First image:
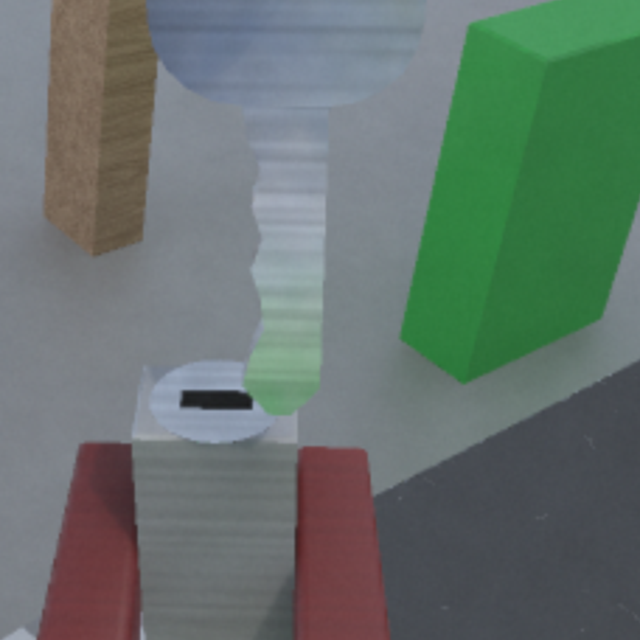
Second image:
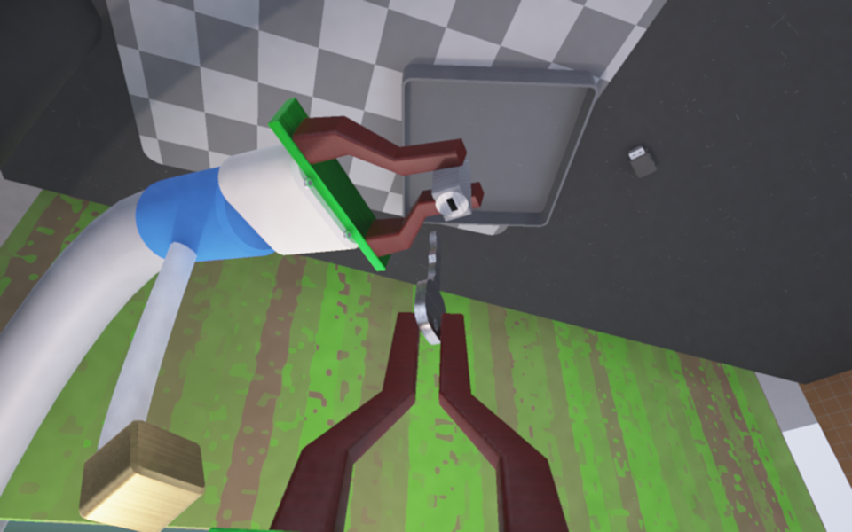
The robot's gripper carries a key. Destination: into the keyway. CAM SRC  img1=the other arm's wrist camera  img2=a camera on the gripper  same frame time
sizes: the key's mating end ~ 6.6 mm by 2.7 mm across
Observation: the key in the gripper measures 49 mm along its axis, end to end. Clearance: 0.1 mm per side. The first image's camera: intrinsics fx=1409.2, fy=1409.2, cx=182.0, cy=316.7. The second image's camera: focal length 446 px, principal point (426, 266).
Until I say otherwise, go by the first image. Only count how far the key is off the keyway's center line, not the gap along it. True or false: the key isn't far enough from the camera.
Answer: True
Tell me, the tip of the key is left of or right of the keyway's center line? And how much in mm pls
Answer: right, 5.7 mm
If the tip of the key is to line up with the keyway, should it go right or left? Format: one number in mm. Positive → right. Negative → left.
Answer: -5.7
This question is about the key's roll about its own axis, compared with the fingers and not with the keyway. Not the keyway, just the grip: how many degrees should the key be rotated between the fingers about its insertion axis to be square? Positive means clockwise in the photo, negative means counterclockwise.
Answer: 20°
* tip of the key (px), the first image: (280, 405)
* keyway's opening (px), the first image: (216, 400)
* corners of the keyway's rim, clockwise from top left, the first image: (181, 390), (253, 391), (252, 410), (179, 409)
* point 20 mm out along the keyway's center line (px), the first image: (213, 216)
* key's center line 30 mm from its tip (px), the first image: (284, 85)
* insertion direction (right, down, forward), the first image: [0.03, 0.82, 0.57]
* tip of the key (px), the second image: (435, 232)
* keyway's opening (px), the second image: (452, 204)
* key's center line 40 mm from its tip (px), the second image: (431, 314)
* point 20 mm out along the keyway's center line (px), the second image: (451, 240)
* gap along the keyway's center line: 6.7 mm
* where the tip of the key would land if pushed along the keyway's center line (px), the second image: (436, 221)
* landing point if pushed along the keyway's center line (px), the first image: (279, 464)
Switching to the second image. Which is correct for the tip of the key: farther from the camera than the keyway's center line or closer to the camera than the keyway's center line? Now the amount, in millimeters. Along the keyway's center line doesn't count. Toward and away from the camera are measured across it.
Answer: farther, 9.1 mm
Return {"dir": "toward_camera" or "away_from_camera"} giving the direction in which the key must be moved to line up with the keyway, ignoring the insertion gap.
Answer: {"dir": "toward_camera"}
